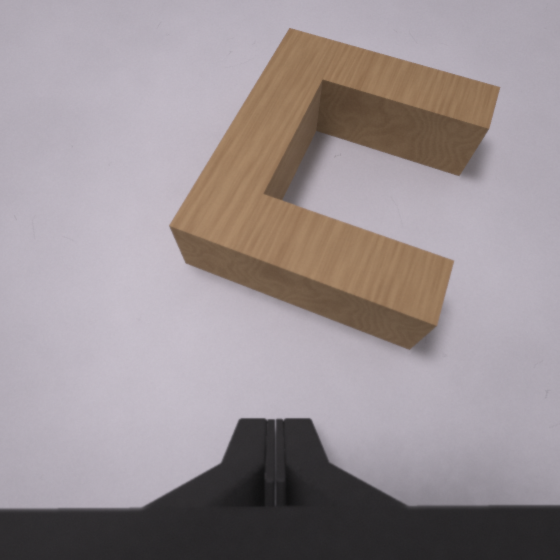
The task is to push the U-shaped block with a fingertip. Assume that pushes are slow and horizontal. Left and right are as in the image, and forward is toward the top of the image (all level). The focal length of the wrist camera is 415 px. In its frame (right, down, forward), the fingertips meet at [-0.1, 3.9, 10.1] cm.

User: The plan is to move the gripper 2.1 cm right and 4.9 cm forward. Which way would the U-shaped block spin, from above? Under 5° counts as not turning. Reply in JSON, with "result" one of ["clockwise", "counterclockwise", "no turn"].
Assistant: {"result": "counterclockwise"}

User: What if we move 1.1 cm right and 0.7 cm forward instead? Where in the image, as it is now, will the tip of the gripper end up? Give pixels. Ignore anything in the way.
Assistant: [318, 408]
